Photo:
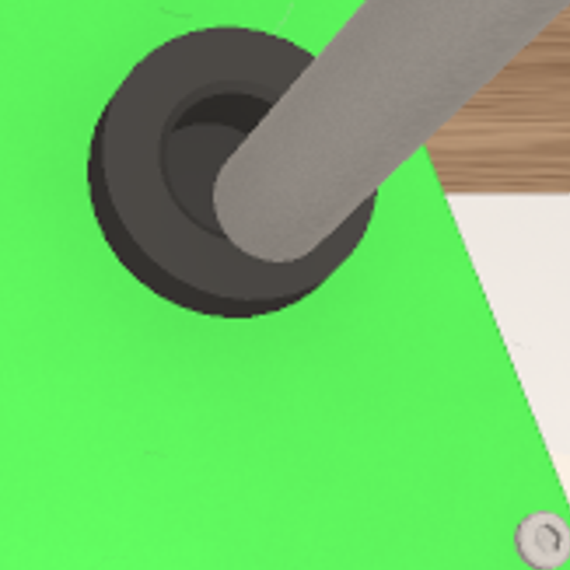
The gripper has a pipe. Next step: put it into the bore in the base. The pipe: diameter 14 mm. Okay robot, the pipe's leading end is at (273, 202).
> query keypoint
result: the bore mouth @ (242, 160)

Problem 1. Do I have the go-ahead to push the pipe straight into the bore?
Not yet. Move the pipe 1.4 mm left and 7.4 mm toward the top of the picture. Then slide it straight in.
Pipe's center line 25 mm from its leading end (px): (340, 131)
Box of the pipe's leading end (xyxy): [213, 144, 331, 261]
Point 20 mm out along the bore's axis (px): (291, 104)
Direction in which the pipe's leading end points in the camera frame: [-0.25, 0.39, 0.88]
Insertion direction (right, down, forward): [-0.25, 0.39, 0.88]
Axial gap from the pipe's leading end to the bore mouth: 7.8 mm
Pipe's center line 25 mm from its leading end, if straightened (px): (340, 131)
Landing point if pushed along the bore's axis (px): (254, 222)
